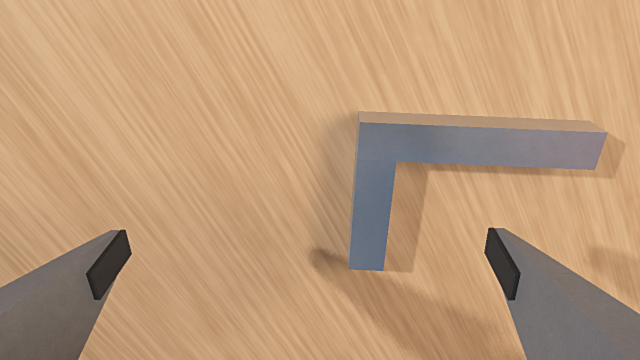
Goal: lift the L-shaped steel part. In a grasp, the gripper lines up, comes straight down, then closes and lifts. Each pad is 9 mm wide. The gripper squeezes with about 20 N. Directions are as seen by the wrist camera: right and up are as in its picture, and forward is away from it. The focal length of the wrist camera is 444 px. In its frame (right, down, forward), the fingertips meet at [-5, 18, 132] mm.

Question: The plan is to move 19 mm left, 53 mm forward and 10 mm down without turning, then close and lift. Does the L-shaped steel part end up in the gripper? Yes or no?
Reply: No

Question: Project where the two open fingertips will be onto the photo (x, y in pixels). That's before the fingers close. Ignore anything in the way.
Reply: [139, 248] and [392, 247]
